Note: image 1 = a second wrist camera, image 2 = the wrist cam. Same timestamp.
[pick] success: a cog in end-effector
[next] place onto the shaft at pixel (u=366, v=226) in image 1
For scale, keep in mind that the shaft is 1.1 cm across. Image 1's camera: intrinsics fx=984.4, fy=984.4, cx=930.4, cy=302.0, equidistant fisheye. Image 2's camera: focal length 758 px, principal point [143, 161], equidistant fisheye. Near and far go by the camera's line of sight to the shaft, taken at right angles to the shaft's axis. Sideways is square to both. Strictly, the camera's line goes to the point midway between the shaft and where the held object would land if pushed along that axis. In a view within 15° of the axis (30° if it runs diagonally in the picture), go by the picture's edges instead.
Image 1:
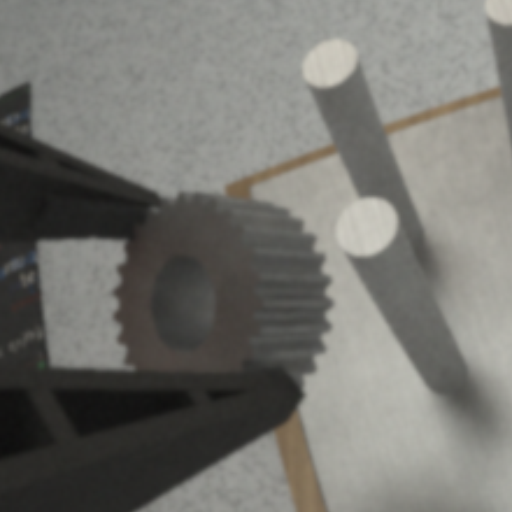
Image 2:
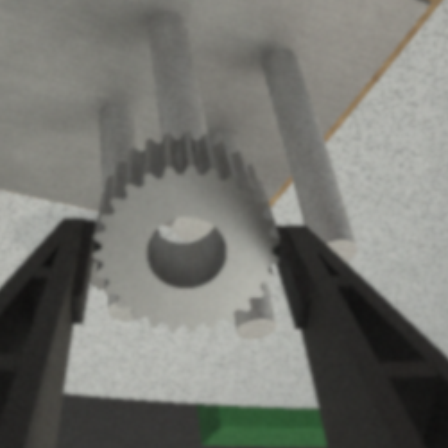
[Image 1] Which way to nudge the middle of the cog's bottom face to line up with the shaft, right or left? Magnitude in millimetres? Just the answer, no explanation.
21.7 mm right
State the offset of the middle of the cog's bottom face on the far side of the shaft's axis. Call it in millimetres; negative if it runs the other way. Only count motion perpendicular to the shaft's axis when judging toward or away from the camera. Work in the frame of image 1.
-7.9
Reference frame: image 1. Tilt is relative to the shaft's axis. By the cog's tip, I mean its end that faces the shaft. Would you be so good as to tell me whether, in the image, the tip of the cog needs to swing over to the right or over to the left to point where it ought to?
It needs to swing 27° over to the left.
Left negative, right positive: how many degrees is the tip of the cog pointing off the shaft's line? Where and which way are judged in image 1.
27°
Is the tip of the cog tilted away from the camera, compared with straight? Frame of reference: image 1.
Yes
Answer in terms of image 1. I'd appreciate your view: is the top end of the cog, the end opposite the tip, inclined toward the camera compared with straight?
Yes
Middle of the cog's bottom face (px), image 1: [256, 303]
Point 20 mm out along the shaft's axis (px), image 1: [334, 161]
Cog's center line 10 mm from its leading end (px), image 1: [214, 304]
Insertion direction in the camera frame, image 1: [-0.25, 0.41, 0.88]
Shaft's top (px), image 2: [197, 225]
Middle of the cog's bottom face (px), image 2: [183, 210]
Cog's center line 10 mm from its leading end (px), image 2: [185, 234]
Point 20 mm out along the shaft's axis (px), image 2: [209, 305]
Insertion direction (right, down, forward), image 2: [-0.07, -0.74, 0.67]
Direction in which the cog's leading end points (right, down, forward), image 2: [0.02, -0.34, 0.94]
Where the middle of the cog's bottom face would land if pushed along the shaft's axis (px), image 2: [175, 156]
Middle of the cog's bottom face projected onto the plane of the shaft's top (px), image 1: [285, 338]
